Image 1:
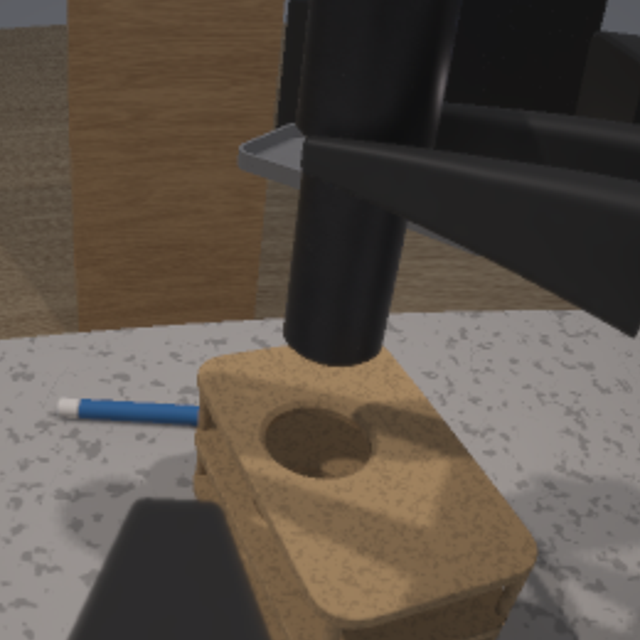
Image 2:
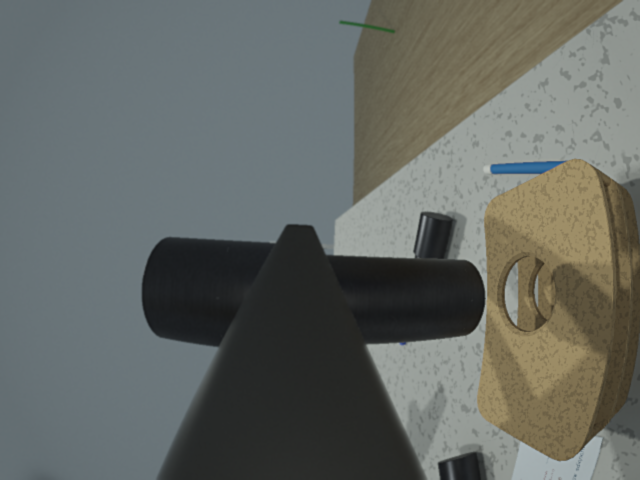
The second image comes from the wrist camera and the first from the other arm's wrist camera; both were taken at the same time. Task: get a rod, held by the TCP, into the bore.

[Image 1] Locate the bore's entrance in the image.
(319, 437)

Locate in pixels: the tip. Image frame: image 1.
(331, 341)

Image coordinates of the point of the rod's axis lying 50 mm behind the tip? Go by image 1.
(357, 186)

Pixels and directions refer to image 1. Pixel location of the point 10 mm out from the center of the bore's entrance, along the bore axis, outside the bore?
(323, 413)

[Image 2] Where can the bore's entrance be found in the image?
(524, 294)

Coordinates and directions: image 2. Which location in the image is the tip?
(464, 297)

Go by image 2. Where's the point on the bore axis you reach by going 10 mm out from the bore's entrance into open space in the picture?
(510, 295)

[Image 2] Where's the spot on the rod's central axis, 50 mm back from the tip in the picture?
(337, 300)

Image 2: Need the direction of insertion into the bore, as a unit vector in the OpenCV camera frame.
[1.00, 0.05, 0.08]

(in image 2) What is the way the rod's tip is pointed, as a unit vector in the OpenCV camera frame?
[1.00, 0.05, 0.08]

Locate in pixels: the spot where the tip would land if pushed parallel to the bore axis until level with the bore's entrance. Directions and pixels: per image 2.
(522, 292)

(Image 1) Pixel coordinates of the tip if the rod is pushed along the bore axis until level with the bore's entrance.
(315, 436)

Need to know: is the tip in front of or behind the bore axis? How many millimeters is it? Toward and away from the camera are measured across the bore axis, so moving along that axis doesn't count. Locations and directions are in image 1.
behind, 0.3 mm

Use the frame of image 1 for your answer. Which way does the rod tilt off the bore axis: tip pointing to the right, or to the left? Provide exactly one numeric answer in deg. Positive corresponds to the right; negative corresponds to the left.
0.0

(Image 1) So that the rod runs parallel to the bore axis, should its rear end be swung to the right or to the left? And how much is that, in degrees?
0.0 degrees
